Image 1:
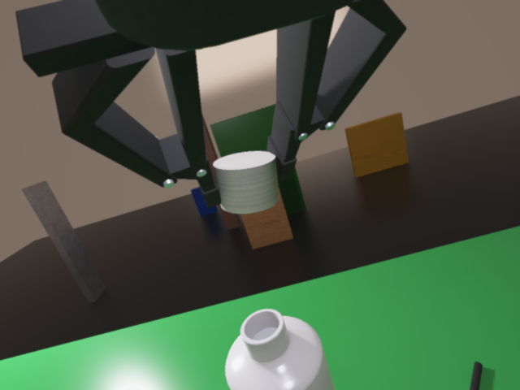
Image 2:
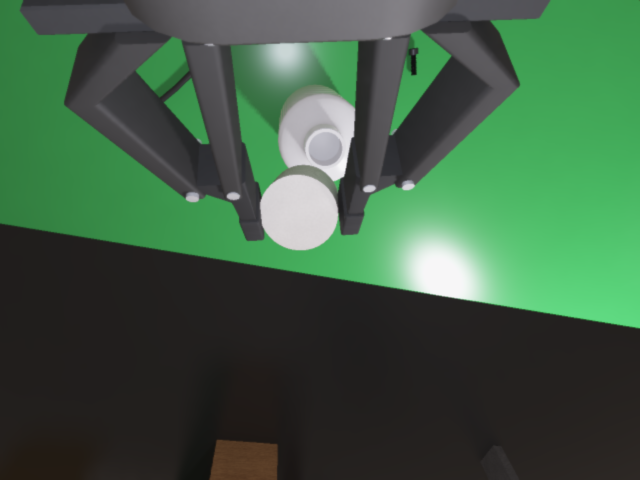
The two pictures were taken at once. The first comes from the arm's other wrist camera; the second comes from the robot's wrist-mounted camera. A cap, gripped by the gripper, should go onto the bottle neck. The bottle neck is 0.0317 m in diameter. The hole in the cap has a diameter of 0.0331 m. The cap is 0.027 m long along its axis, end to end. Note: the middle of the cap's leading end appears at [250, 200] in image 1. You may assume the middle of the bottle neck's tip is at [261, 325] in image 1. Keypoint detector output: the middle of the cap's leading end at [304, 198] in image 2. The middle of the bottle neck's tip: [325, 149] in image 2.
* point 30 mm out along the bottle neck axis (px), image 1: [248, 290]
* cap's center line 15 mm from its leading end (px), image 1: [246, 178]
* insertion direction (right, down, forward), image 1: [0.29, 0.91, 0.30]
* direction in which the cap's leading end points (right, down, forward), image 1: [0.12, 0.92, 0.38]
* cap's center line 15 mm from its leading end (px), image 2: [301, 206]
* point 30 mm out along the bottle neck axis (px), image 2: [329, 160]
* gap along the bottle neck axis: 87.2 mm
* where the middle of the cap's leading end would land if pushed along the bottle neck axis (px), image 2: [298, 156]
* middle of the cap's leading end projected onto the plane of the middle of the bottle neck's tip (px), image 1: [285, 309]

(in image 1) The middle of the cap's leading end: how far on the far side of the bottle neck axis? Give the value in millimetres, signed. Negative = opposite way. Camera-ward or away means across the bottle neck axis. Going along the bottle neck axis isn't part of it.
6.2

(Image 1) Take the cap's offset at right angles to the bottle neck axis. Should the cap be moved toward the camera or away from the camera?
toward the camera

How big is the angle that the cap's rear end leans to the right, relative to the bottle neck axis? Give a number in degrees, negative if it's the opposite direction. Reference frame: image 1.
9

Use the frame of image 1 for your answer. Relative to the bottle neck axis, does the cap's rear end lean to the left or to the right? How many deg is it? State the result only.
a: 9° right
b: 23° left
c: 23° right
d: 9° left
a

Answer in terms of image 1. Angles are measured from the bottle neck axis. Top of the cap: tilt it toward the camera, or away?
Away

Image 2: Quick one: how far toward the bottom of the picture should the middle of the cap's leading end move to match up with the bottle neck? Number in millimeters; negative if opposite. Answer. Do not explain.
-4.9

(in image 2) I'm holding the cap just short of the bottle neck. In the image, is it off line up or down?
down
